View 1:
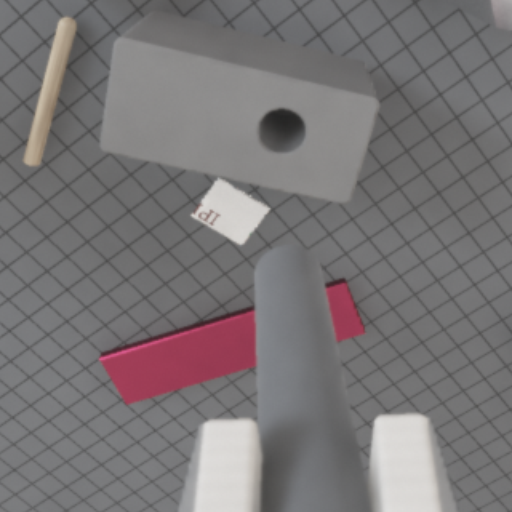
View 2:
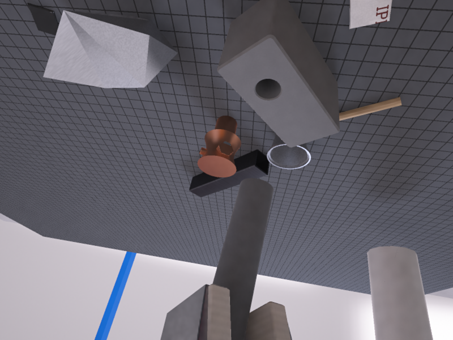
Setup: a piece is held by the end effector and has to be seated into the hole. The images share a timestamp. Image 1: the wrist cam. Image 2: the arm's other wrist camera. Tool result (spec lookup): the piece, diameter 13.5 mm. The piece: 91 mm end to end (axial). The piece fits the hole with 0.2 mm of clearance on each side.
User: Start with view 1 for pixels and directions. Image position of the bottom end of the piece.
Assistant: (288, 274)

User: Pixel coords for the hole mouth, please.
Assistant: (282, 132)

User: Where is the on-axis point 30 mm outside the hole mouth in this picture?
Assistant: (278, 175)

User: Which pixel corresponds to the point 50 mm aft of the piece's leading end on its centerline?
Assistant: (312, 486)

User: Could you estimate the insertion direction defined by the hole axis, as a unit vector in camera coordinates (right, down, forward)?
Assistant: [-0.02, -0.36, 0.93]

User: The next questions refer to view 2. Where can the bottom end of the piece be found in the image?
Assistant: (256, 187)

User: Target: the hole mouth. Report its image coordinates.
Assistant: (268, 89)

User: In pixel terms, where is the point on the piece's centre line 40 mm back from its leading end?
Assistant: (231, 292)

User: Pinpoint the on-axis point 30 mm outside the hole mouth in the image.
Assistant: (261, 132)

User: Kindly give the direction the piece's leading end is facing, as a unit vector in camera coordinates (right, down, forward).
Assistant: [0.26, -0.81, 0.53]

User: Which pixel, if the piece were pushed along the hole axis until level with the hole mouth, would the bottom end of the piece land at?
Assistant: (271, 79)

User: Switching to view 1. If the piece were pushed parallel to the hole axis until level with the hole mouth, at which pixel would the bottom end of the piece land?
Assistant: (293, 151)

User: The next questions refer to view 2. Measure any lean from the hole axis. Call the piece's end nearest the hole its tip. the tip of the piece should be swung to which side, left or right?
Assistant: left

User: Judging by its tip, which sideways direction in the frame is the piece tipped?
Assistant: Right

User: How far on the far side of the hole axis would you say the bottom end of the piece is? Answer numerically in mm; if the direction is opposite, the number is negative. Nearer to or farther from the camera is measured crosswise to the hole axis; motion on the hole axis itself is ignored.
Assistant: -6.8

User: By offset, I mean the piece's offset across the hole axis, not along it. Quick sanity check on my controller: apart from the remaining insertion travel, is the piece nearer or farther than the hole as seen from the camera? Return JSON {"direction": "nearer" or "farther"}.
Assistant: {"direction": "nearer"}

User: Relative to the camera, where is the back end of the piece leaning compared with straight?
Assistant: Toward the camera

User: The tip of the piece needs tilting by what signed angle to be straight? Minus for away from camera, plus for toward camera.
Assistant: +2°

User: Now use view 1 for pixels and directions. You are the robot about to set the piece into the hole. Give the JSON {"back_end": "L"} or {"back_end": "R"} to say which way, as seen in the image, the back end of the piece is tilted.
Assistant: {"back_end": "R"}

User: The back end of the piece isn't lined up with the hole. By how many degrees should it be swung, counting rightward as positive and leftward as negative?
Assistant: -5°
